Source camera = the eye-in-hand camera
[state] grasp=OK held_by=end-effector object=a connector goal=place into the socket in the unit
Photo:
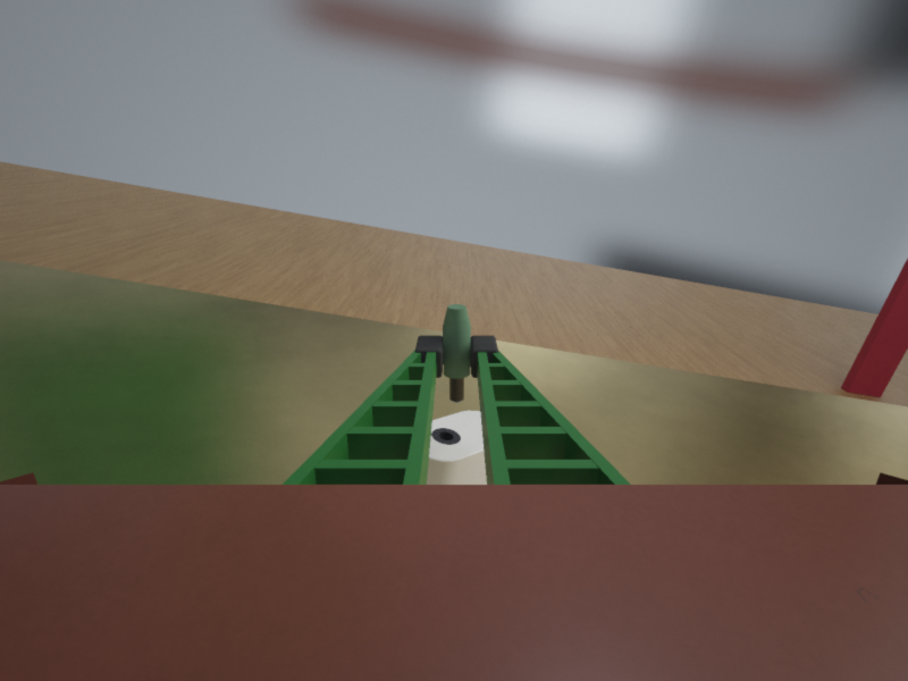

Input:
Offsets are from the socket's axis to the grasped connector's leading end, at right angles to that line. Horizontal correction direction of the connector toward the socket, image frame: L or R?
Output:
L
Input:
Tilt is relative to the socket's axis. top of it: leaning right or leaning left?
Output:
left
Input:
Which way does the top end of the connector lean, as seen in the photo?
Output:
Left
